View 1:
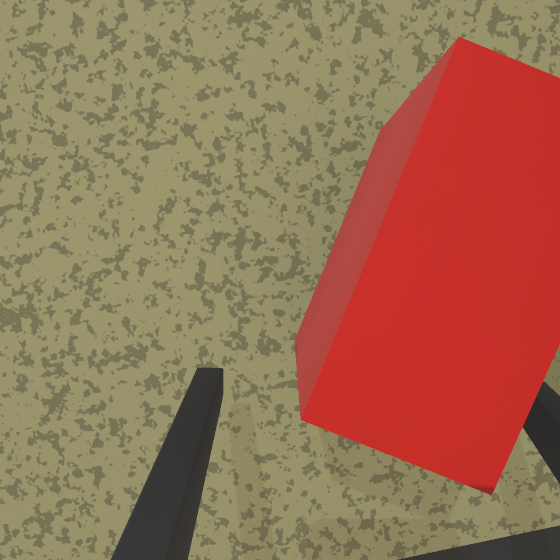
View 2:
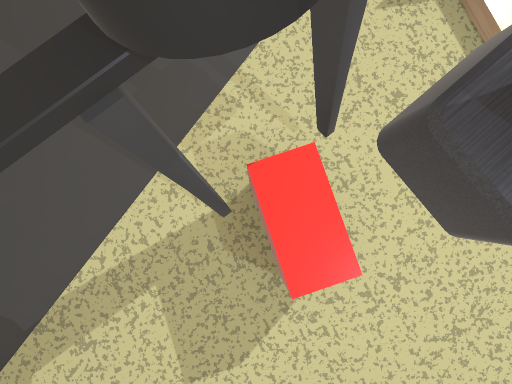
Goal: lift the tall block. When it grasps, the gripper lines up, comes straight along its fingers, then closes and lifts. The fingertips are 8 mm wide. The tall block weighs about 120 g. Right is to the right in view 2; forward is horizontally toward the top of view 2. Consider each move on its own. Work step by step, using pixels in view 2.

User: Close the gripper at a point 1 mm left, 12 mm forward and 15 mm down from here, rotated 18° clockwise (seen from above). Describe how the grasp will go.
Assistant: Open fingertips: [220, 173] and [323, 136]
Their height above the table: 13 mm
Way in: clear.
Between the pads: nothing. They close 6 mm to the side of it.
Answer: The fingers miss it, and close on air.

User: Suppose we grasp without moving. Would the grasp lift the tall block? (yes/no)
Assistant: Open fingertips: [228, 206] and [321, 133]
Their height above the table: 28 mm
Way in: clear.
The fingers overlap it by 37 mm from their tips.
They meet a corner or a slope.
That's too steep for friction to hold.
Answer: no

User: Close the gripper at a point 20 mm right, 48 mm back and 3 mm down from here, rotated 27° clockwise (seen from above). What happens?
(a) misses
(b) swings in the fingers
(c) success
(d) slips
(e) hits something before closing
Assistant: Open fingertips: [251, 268] and [369, 244]
Their height above the table: 25 mm
Way in: clear.
The fingers overlap it by 42 mm from their tips.
Width at the pads: 34 mm
Once gripped, the pads press on it about 5° from head-on.
Weight: about 120 g
Center of mass: [295, 220]
The pads can hold that.
Answer: c
